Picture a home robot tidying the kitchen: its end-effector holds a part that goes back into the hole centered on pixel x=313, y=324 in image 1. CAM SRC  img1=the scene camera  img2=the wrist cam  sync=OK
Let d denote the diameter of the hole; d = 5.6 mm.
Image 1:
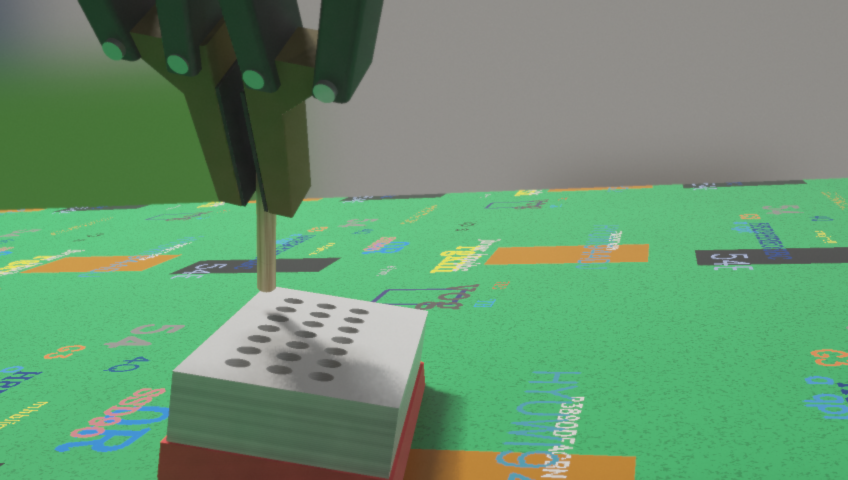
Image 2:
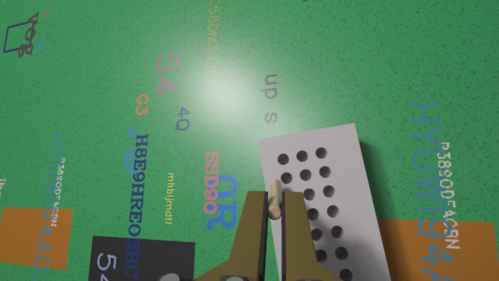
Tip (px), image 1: [266, 288]
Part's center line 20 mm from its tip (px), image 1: [266, 220]
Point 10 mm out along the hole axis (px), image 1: [318, 285]
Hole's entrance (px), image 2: [309, 194]
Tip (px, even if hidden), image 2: [275, 183]
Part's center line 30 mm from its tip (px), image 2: [274, 205]
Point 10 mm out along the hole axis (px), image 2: [310, 192]
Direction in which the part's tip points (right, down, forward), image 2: [0.09, -0.13, 0.99]
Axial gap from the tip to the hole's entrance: 5 mm
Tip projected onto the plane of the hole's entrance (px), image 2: [276, 185]
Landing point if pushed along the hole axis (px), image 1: [264, 308]

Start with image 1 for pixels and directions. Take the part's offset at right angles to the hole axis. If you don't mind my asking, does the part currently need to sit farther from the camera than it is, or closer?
closer

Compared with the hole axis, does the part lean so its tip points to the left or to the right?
Right

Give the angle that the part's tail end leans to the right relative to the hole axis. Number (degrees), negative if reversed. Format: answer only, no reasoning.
-5.0

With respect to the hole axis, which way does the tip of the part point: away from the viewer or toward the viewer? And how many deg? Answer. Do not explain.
Away, 19.4°

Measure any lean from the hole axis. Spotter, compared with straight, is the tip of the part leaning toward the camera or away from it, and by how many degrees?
Away from the camera, 19.4°
